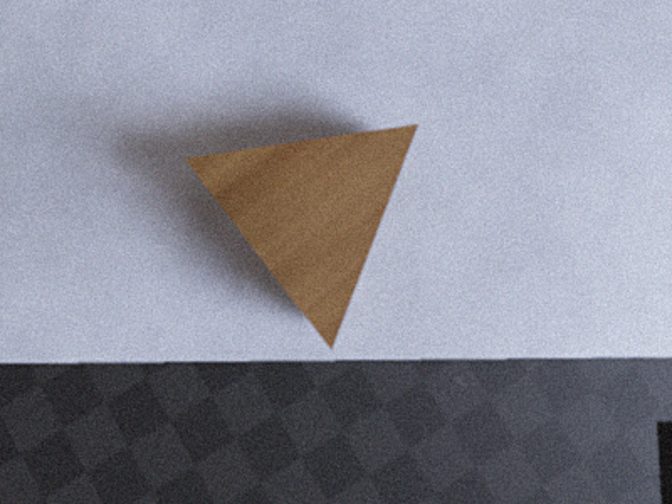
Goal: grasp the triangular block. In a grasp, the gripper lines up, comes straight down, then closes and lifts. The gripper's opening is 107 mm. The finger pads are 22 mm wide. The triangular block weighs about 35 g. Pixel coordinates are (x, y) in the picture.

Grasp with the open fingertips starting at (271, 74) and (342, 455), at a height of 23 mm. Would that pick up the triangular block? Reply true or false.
true
